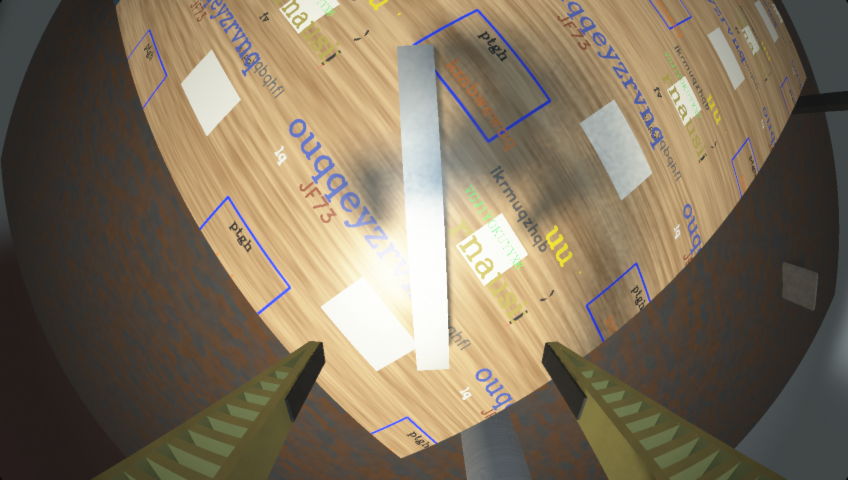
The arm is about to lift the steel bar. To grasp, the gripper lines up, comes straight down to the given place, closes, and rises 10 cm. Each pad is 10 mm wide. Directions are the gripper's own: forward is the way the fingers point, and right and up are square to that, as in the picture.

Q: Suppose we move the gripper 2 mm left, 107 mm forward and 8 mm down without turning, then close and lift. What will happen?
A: It swings in the fingers, since they grip too far from its center of mass.

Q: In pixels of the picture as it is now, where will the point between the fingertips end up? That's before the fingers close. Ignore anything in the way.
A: [427, 290]

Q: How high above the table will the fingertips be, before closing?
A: 14 mm

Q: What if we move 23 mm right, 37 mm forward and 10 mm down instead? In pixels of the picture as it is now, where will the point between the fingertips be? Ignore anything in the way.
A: [473, 336]

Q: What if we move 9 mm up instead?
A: [435, 339]

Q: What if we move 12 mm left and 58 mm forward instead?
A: [411, 305]

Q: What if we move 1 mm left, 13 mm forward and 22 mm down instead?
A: [430, 380]
